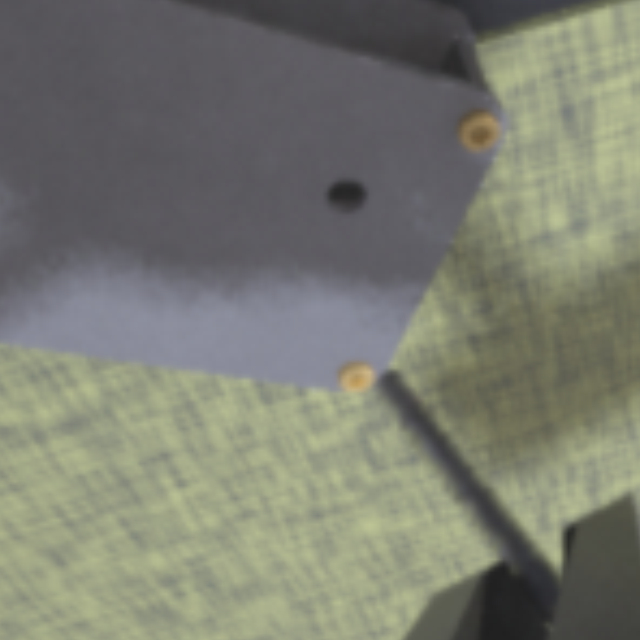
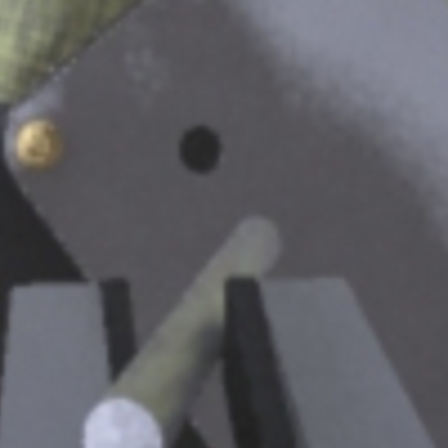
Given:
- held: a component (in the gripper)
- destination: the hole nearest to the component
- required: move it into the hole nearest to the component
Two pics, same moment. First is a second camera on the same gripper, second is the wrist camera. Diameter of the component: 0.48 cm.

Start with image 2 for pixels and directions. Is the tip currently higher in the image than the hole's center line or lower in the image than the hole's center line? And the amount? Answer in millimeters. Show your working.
Tip at (257,241), hole at (201,150)
Gap along the axis ≈ 44.1 mm
Pushed straight in, it lands at (200,189)
Its miss has a component of 39.3 px toward the bottom of the picture
Scale that way ≈ 7.75 px/mm
Offset = 39.3 / 7.75 = 5.1 mm
So: Lower, 5.1 mm

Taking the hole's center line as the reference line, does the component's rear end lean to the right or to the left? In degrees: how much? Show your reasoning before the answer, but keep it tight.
Tip at (257,241)
50 mm back along its center line: (175,365)
If it were straight, that would be at (383,357)
The difference has a component of 203.3 px to the left
At about 13.92 px/mm, that's 203.3 / 13.92 = 14.6 mm
Its rear end leans asin(14.6 / 50) = 17° that way, so its tip points to the right
So: Left, 17°

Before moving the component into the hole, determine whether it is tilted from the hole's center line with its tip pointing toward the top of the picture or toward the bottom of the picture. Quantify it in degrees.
Up, 1°
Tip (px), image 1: (388,385)
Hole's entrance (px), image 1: (346,196)
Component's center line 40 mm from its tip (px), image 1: (538,578)
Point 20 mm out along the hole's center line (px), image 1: (371,285)
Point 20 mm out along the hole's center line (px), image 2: (223,165)
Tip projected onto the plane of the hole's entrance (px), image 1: (330,173)

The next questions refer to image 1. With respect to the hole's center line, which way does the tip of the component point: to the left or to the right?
Left

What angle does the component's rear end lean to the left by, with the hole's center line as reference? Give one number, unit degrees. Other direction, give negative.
-16
